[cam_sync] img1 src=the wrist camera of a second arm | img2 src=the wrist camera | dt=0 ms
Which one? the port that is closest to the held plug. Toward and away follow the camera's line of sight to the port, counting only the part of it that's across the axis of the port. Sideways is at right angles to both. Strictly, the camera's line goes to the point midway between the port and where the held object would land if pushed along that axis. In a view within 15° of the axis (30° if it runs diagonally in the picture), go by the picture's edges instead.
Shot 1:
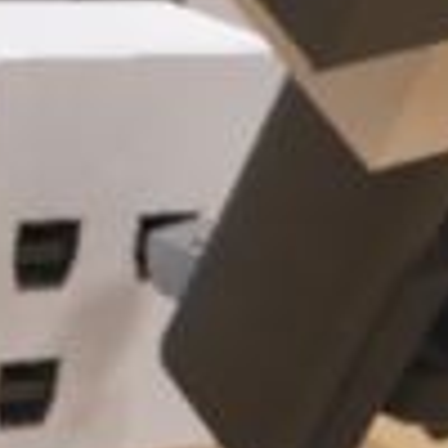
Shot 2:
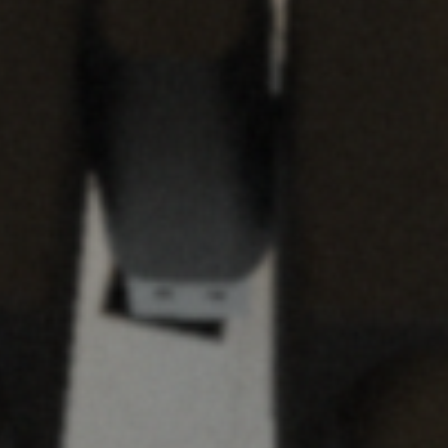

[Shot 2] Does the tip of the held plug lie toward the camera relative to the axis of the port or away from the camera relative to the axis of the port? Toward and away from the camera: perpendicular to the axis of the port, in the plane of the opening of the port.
Toward

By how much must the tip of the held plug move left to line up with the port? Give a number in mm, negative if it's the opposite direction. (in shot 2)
1.5

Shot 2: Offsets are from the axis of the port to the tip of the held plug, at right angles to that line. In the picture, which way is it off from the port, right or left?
right

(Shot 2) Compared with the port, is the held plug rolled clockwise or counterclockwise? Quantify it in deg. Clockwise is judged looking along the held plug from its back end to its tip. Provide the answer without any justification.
10° counterclockwise

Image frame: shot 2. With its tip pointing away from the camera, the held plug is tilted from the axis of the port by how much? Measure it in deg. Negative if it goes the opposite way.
0

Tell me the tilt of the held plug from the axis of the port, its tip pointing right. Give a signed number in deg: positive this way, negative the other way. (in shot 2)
2
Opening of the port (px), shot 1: [164, 246]
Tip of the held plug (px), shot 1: [174, 254]
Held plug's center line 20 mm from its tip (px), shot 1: [299, 312]
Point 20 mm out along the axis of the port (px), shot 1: [281, 303]
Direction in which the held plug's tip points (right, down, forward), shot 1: [-0.58, -0.26, 0.78]
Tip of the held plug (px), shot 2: [194, 264]
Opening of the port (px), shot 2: [172, 271]
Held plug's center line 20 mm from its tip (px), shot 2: [186, 165]
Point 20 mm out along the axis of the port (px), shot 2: [173, 177]
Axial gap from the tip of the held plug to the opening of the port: 3.7 mm
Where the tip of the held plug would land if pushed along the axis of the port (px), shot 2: [193, 280]
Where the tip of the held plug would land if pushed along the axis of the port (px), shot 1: [153, 244]
